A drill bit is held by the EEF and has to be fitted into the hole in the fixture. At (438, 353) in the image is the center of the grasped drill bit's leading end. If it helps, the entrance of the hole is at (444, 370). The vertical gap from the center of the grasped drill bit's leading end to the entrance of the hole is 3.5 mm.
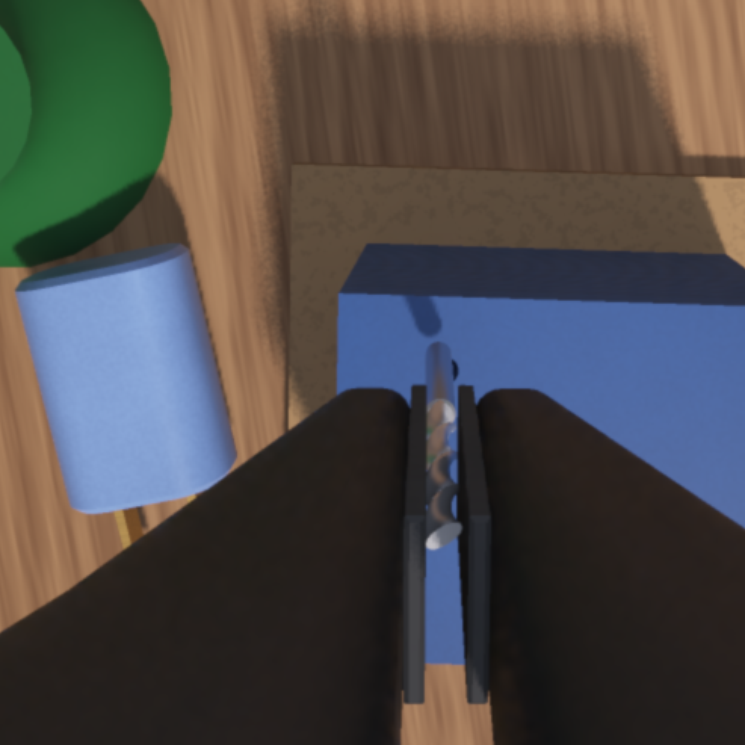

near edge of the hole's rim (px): (445, 356)
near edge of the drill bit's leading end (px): (439, 341)
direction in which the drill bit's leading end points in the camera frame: [-0.02, -0.14, 0.99]
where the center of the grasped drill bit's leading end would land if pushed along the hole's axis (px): (439, 346)
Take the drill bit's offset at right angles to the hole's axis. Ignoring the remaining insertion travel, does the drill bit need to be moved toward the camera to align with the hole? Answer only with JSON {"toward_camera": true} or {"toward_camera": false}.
{"toward_camera": false}
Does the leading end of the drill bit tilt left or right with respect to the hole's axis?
left
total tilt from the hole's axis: 2 degrees
